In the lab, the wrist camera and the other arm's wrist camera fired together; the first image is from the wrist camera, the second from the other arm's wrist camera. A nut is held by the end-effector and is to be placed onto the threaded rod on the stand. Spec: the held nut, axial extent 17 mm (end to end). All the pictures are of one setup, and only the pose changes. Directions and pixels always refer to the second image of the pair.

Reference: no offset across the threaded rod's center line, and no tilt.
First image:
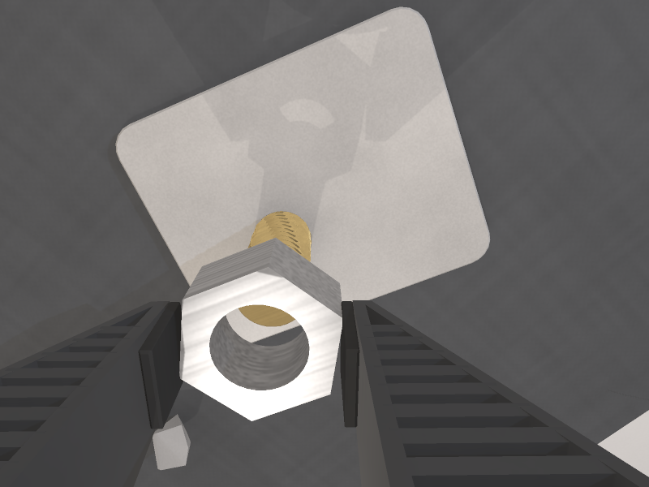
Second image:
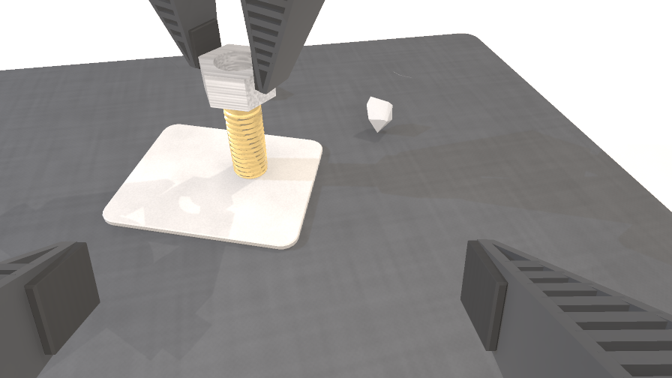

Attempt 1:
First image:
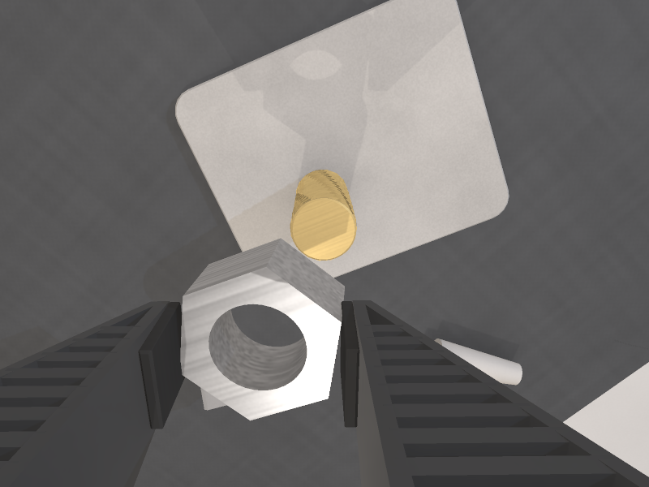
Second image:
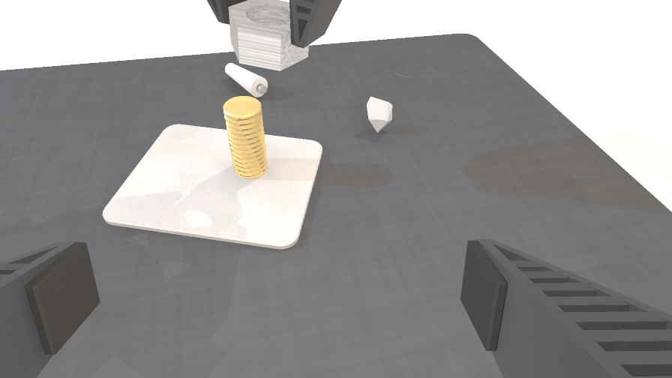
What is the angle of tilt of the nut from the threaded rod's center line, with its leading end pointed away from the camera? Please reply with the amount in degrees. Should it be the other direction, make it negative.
4
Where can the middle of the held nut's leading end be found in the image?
[269, 50]
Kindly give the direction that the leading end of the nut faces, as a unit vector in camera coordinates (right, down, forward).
[-0.12, 0.67, 0.73]

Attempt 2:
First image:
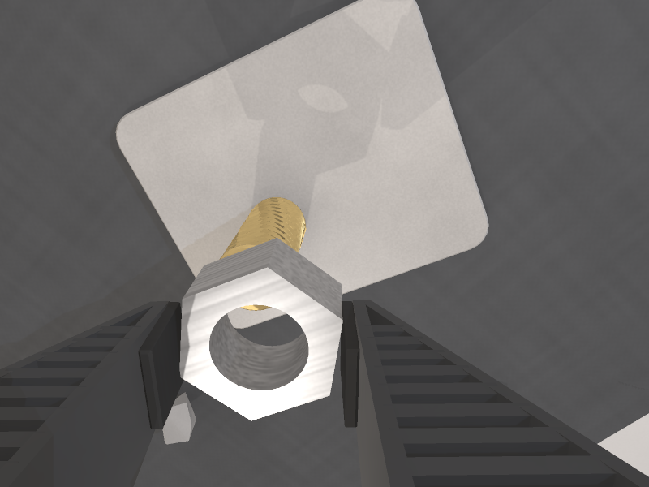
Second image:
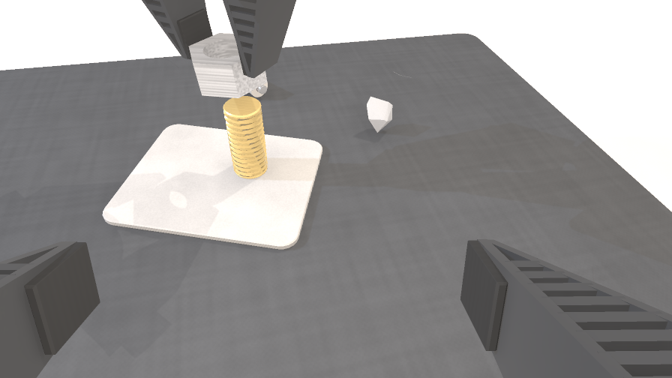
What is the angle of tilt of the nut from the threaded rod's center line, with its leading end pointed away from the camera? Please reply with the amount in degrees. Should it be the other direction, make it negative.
-1
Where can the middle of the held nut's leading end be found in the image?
[232, 80]
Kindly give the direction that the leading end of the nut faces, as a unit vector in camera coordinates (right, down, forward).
[0.03, 0.72, 0.70]

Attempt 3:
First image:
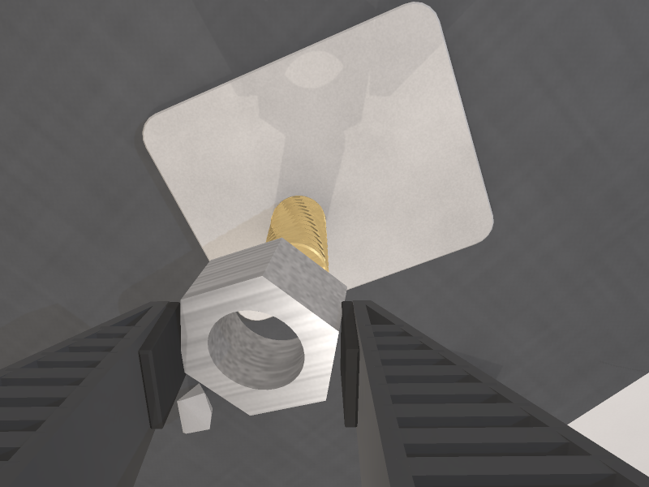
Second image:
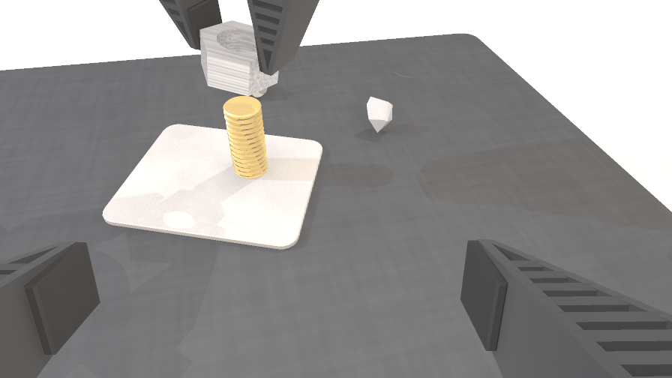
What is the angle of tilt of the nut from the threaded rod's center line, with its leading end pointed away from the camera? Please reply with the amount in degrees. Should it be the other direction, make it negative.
4
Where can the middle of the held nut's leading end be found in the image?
[239, 73]
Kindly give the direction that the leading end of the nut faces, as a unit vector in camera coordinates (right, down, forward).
[-0.19, 0.68, 0.71]

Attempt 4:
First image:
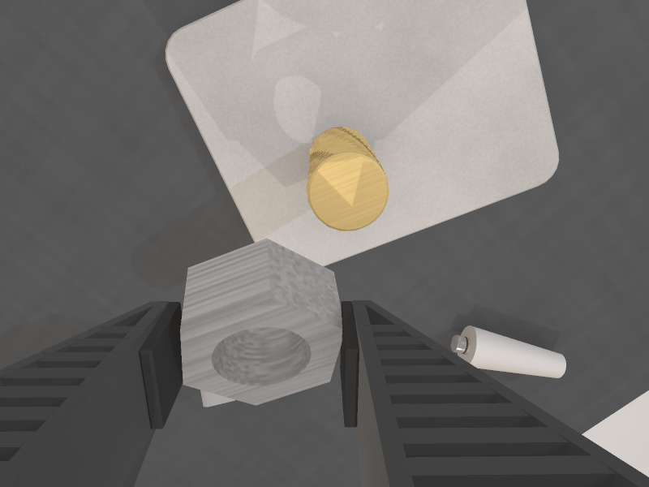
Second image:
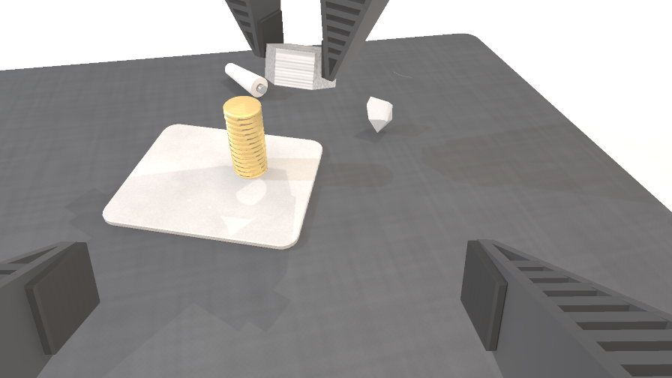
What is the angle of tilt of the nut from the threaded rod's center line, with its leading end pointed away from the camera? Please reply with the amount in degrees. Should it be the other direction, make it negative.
-20
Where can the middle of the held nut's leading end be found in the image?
[299, 82]
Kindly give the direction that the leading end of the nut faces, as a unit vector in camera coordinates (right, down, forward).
[-0.11, 0.91, 0.40]
